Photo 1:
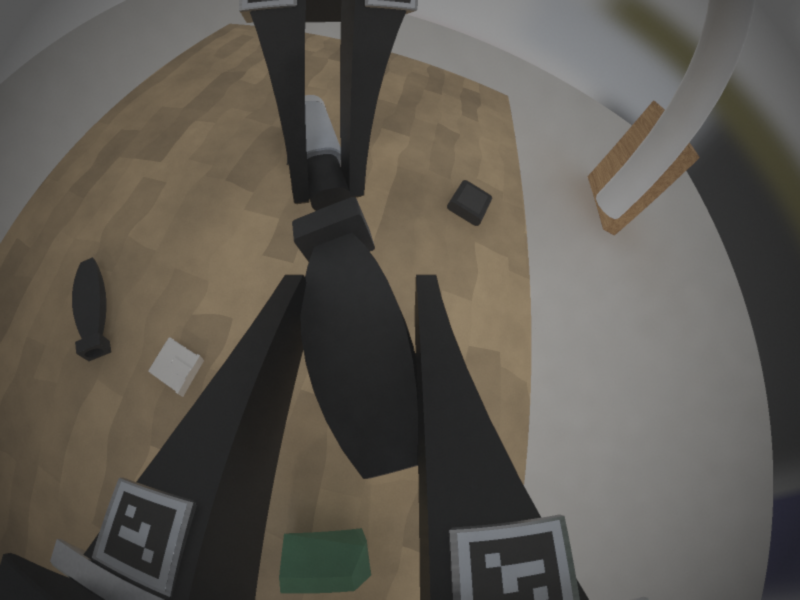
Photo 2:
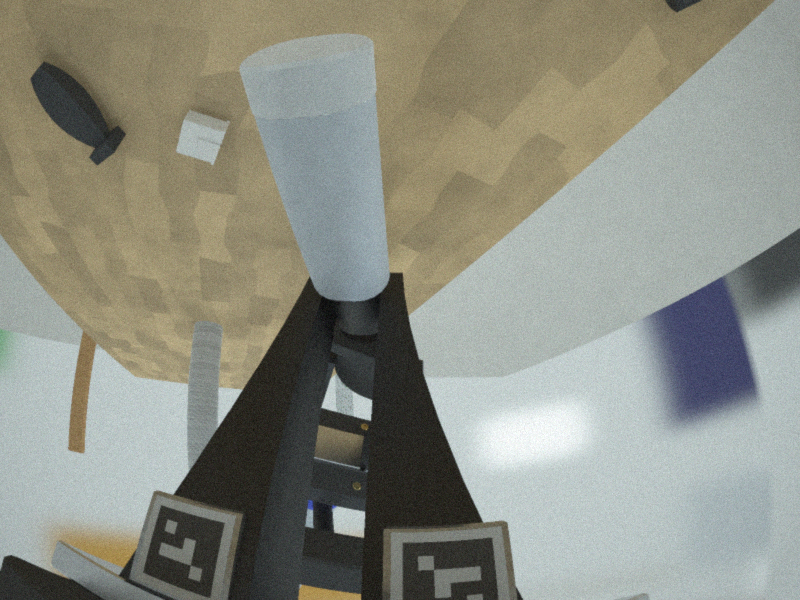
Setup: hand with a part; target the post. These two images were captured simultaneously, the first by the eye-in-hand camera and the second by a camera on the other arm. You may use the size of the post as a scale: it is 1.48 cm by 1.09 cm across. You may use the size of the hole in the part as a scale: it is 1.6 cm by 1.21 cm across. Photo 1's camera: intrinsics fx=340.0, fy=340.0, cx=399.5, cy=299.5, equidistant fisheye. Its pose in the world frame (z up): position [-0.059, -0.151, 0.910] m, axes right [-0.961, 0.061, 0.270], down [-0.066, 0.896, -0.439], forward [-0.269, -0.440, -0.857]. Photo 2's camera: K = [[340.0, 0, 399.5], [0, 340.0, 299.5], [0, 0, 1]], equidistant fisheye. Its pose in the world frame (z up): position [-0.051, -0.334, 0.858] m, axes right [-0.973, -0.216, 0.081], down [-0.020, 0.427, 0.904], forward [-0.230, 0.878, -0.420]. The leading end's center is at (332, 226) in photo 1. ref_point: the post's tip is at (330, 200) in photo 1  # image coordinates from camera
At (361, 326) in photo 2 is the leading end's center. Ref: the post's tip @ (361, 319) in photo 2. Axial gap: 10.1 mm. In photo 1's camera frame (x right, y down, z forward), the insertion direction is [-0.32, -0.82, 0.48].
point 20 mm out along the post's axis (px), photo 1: (342, 239)
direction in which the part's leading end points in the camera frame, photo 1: [-0.27, -0.82, 0.50]
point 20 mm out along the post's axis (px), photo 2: (368, 346)
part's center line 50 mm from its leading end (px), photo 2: (369, 376)
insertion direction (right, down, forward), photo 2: [-0.03, -0.54, -0.84]
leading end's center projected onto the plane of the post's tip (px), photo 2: (357, 310)
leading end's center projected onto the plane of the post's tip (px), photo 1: (327, 207)
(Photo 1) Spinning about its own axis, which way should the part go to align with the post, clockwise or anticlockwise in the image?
It should go clockwise.
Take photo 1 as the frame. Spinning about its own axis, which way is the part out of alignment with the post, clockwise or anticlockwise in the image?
It's out anticlockwise.
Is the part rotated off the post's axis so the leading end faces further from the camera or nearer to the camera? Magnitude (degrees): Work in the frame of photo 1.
further, 1°
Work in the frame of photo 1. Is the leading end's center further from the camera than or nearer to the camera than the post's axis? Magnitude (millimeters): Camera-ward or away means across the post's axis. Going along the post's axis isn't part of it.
further, 2.7 mm
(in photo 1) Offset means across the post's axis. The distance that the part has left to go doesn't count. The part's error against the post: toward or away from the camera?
Away
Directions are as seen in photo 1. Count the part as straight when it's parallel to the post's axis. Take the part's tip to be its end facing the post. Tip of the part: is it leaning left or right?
Right.
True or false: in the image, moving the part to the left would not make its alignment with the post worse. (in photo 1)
False
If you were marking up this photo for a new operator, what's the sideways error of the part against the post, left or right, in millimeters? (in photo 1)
Left, 2.1 mm
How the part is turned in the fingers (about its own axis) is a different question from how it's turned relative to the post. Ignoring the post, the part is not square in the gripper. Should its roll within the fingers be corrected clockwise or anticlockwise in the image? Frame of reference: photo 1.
Clockwise
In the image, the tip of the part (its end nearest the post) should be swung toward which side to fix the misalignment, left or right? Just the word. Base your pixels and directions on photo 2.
left
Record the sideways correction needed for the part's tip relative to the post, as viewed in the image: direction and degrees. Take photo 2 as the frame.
Left, 3°
